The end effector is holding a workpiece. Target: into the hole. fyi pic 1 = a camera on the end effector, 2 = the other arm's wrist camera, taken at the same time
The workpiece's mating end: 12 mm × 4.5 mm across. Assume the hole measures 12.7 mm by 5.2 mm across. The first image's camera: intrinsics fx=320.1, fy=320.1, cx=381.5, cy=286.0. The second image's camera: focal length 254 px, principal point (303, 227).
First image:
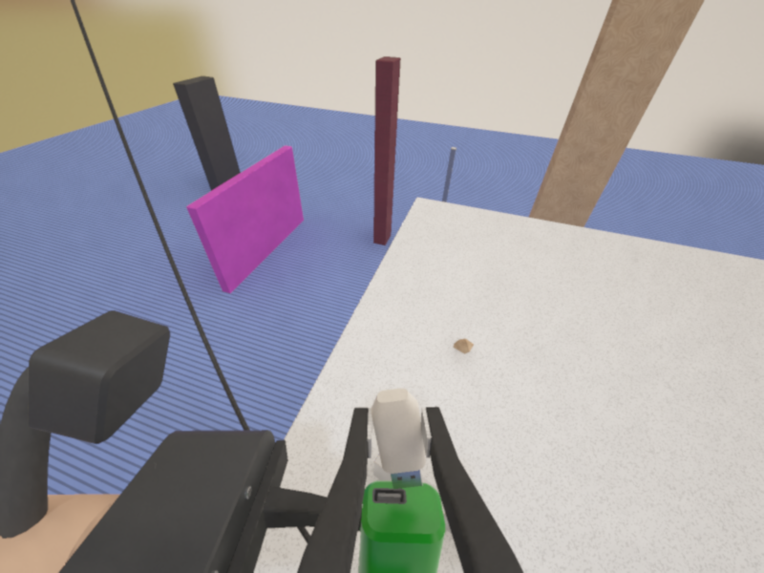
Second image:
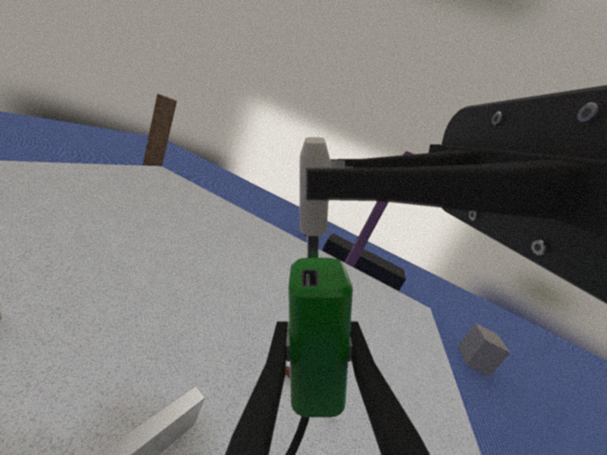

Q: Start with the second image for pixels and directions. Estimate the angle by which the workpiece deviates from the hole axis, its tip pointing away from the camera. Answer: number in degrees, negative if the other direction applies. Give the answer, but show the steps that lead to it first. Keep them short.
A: If it were straight, the workpiece would be seen about 68° from end-on
It's seen about 56° from end-on
Its back end leans 68 - 56 = 12° closer to the camera, so its tip points farther from the camera
=> +12
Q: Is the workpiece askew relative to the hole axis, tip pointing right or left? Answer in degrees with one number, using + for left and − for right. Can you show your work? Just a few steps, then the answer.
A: Tip at (312, 250)
30 mm back along its center line: (314, 181)
If it were straight, that would be at (313, 177)
The difference has a component of 0.8 px right
At about 2.69 px/mm, that's 0.8 / 2.69 = 0.3 mm
Its back end leans asin(0.3 / 30) = 1° that way, so its tip points left
=> +1
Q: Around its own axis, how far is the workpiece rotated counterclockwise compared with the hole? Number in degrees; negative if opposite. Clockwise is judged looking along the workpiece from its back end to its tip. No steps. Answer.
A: 0
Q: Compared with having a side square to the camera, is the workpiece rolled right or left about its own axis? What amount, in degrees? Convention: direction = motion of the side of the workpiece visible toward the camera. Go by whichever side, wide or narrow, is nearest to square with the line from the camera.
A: 3 degrees right
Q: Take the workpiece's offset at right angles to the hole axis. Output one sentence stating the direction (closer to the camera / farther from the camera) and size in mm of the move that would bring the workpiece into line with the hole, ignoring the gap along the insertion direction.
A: Move it 6.8 mm closer to the camera.
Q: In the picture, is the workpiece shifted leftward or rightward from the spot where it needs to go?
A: It's shifted rightward.
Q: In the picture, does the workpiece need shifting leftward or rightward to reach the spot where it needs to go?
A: It needs shifting leftward.
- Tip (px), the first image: (407, 482)
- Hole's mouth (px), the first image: (389, 495)
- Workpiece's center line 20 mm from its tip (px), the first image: (401, 445)
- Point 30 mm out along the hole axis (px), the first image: (395, 440)
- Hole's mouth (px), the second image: (310, 277)
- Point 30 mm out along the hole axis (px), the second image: (310, 204)
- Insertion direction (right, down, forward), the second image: [0.00, 0.96, 0.29]
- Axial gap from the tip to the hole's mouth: 9.2 mm
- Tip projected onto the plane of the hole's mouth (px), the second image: (312, 270)
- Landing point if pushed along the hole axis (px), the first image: (405, 498)
